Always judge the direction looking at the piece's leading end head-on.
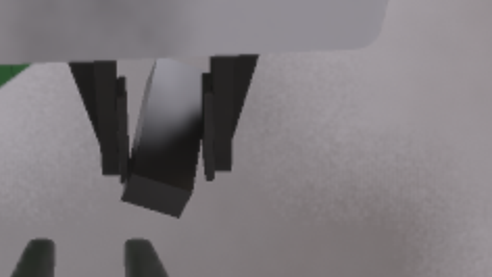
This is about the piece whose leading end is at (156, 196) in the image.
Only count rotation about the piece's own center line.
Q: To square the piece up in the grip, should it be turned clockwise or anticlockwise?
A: Anticlockwise
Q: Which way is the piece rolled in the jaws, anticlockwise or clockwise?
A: Clockwise
